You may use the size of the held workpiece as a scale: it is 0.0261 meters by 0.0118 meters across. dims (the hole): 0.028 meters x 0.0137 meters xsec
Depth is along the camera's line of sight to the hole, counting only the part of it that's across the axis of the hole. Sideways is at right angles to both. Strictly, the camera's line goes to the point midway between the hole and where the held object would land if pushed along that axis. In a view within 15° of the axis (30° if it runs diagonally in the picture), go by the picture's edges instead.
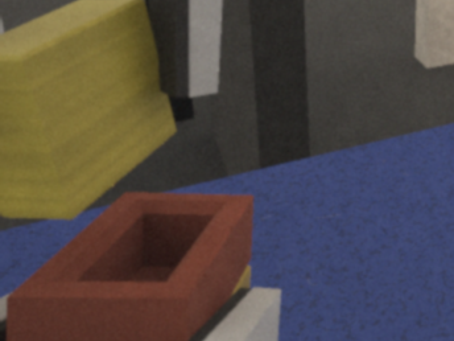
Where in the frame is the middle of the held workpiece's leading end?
[98, 172]
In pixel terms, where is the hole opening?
[151, 235]
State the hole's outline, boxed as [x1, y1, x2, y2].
[70, 203, 215, 275]
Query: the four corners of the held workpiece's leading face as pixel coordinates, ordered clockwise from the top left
[9, 217], [120, 134], [172, 135], [72, 219]
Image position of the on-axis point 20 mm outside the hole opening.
[154, 127]
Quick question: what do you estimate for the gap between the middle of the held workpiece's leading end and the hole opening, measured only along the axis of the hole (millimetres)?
13.6
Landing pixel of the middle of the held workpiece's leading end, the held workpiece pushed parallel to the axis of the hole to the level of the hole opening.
[97, 249]
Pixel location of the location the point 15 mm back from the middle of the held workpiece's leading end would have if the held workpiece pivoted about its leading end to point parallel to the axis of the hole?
[100, 85]
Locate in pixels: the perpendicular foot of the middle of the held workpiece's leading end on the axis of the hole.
[153, 162]
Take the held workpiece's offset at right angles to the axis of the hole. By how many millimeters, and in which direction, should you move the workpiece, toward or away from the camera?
2.6 mm away from the camera
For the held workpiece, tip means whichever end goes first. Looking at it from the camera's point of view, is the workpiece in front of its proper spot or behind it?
front
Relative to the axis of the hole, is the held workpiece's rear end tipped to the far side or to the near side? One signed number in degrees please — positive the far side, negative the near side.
-7
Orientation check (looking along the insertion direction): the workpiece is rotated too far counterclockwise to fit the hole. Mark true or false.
False
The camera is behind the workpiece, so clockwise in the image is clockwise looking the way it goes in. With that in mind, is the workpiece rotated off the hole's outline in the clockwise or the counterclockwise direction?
It's rotated off in the clockwise direction.
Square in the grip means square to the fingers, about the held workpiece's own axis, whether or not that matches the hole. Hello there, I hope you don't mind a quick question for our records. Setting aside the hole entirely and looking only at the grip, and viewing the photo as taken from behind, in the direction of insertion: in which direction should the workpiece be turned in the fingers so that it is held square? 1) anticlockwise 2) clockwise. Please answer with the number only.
2
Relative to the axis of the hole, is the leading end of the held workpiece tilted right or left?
right
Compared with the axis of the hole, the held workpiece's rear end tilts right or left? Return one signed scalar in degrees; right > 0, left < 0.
-13
